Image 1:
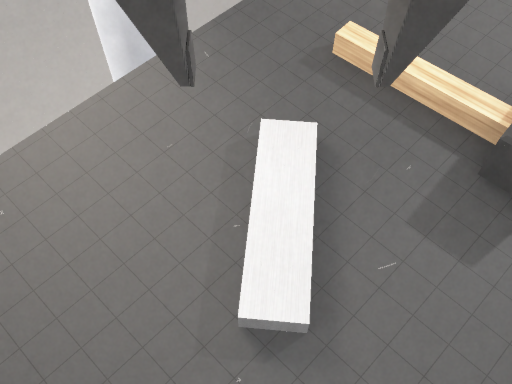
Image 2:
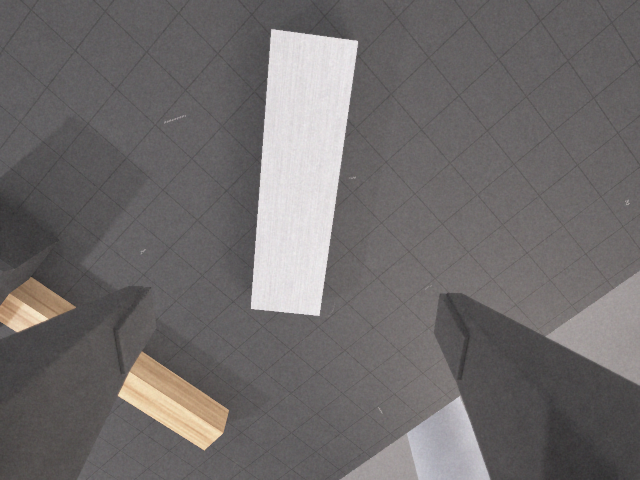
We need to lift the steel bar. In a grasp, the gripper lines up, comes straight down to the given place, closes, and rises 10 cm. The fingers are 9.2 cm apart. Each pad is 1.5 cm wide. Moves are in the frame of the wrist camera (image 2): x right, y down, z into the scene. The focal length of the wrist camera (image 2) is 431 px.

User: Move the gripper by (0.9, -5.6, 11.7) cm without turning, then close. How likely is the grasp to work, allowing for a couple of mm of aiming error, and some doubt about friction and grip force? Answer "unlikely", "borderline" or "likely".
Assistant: likely

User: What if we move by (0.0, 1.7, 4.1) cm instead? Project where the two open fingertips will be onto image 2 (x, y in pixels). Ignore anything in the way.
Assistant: (192, 332) and (410, 336)

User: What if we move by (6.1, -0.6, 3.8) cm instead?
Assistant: (336, 278) and (556, 282)

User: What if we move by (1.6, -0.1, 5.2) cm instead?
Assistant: (235, 287) and (441, 291)

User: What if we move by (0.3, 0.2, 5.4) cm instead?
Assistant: (206, 293) and (410, 297)

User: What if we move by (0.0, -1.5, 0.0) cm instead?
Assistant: (154, 261) and (436, 267)

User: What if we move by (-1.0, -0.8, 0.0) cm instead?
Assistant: (124, 281) and (406, 287)

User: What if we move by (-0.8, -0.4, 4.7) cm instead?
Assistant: (177, 281) and (388, 285)

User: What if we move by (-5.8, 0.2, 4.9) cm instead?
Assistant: (65, 294) and (275, 299)
